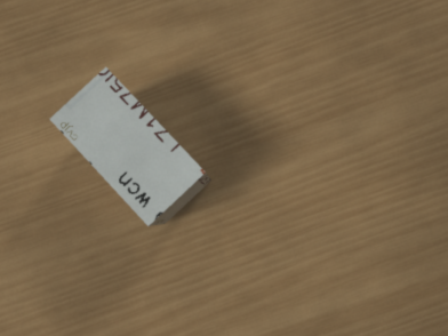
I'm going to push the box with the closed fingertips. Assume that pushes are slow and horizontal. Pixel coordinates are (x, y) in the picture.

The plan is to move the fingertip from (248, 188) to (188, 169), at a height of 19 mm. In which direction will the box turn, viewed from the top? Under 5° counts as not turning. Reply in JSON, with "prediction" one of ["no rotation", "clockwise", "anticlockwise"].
{"prediction": "no rotation"}
